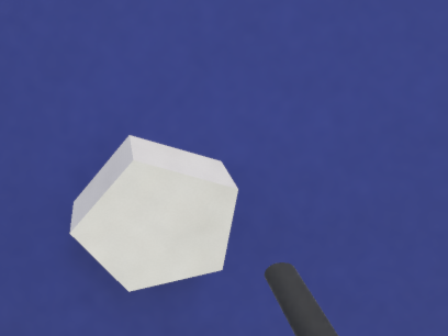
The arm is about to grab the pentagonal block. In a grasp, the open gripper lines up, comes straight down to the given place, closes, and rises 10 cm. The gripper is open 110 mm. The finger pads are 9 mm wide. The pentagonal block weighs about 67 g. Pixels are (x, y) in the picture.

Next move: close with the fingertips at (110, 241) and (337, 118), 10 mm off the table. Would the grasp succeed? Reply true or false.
false
